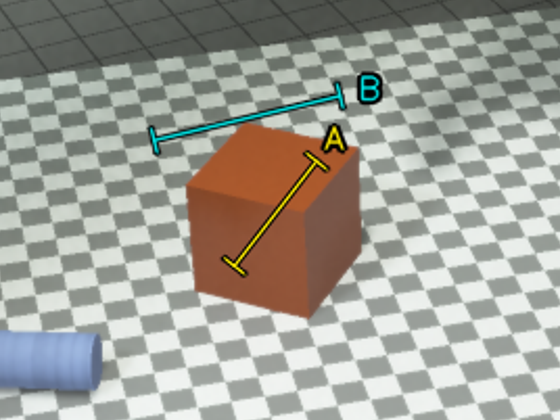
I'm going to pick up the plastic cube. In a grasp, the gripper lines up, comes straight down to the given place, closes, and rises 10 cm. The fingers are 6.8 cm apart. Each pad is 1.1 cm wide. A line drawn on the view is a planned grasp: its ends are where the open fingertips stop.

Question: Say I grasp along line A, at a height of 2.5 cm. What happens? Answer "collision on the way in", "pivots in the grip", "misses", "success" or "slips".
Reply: success
